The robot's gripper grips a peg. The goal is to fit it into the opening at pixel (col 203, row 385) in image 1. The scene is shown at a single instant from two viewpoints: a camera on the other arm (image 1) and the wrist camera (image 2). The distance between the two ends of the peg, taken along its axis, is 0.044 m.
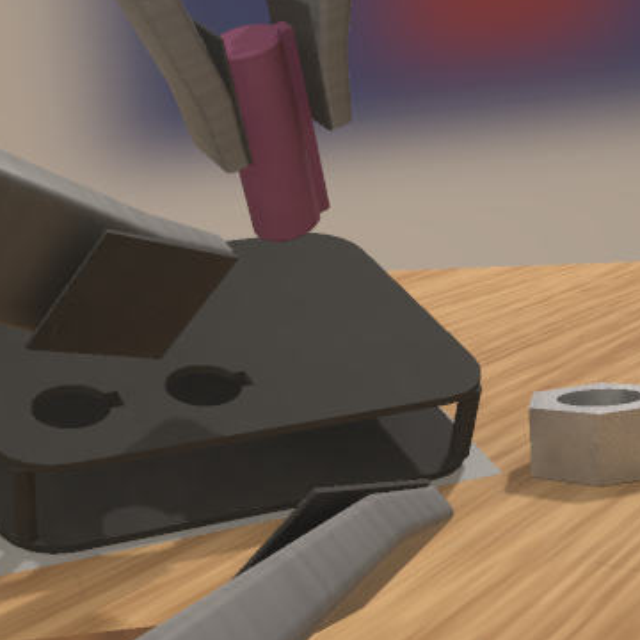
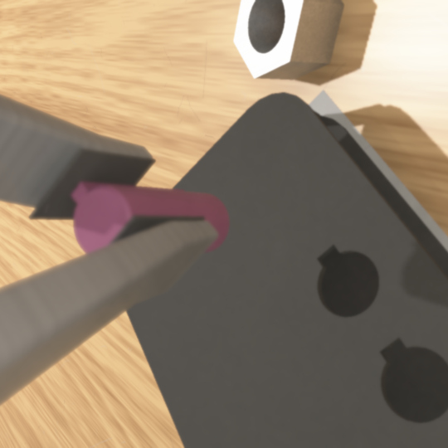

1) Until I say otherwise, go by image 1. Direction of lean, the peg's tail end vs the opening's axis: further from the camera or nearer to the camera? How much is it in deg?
7° nearer
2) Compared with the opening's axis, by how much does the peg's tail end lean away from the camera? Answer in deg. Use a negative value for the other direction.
-7
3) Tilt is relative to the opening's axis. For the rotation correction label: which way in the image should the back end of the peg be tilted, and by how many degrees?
Right, 16°
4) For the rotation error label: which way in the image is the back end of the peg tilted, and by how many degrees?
Left, 16°
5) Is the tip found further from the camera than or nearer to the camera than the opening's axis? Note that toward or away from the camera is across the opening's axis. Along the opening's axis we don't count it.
further
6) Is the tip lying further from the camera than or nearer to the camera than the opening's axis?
further
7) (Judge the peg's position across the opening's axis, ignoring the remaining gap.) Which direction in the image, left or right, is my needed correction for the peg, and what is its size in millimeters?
Left, 17 mm
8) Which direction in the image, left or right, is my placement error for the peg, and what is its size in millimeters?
Right, 17 mm
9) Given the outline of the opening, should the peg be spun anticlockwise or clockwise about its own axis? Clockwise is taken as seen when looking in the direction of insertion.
clockwise
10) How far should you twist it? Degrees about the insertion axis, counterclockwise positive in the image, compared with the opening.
-3
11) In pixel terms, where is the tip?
(287, 224)
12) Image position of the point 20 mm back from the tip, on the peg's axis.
(268, 145)
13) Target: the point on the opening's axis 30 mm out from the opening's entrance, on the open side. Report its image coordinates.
(208, 265)
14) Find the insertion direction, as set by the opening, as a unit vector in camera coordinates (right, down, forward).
[-0.05, 0.83, 0.56]
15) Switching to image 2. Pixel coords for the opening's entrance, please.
(347, 283)
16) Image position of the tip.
(203, 222)
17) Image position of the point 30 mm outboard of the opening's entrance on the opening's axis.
(283, 262)
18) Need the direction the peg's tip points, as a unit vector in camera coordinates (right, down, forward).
[0.57, 0.00, 0.82]
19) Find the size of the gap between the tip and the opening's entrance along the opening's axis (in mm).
31
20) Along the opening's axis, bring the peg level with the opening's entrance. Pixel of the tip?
(272, 247)
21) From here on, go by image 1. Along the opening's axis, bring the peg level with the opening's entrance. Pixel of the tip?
(277, 344)
